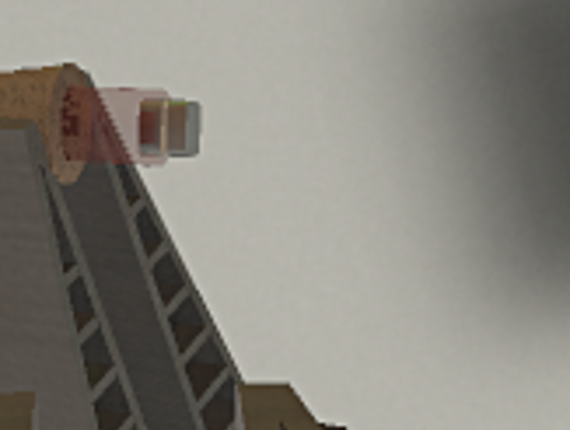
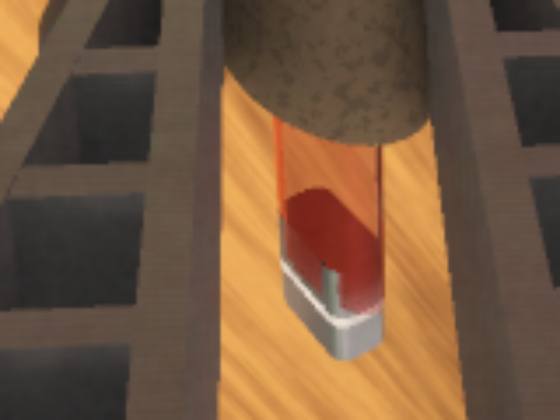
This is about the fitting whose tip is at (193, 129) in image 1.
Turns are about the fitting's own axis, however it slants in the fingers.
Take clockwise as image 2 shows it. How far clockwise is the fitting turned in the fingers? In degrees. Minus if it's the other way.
-30
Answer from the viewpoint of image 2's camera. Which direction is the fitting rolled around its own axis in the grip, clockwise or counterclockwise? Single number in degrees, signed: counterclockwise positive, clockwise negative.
30
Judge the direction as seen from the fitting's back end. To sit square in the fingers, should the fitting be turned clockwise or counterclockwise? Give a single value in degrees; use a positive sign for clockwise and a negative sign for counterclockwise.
30
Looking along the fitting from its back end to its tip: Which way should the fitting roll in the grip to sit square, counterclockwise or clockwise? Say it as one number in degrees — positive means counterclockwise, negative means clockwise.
-30
